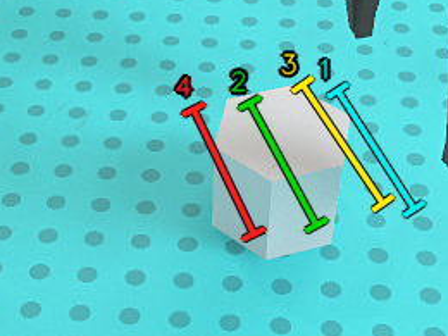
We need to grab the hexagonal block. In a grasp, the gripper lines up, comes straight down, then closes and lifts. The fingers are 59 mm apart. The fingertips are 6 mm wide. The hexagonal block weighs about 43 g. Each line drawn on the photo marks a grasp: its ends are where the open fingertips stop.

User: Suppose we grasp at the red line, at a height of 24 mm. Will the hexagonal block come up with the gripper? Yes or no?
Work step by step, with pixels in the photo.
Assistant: Open fingertips: (193, 109) and (253, 234)
Way in: clear.
The fingers overlap it by 12 mm from their tips.
They meet a corner or a slope.
That's too steep for friction to hold.
Answer: No
